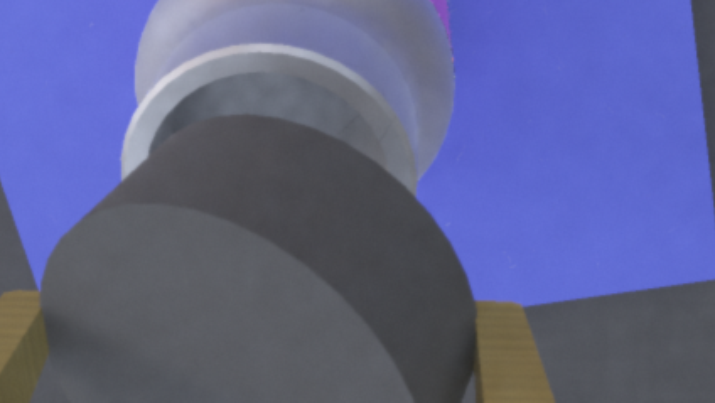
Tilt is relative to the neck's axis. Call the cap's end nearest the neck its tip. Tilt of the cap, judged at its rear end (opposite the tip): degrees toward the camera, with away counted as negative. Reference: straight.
-9.9°

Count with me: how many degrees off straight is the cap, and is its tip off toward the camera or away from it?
9.9 degrees, toward the camera.

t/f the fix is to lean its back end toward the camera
true

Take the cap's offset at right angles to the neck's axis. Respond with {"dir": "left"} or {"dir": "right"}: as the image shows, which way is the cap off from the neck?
{"dir": "right"}

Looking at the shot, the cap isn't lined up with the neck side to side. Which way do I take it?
Left

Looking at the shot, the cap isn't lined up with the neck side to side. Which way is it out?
Right

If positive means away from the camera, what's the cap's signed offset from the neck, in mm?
+2 mm

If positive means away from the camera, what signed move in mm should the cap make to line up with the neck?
-2 mm

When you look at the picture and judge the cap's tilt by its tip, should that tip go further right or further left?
The tip should go further left.

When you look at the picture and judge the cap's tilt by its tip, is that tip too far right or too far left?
The tip is too far right.
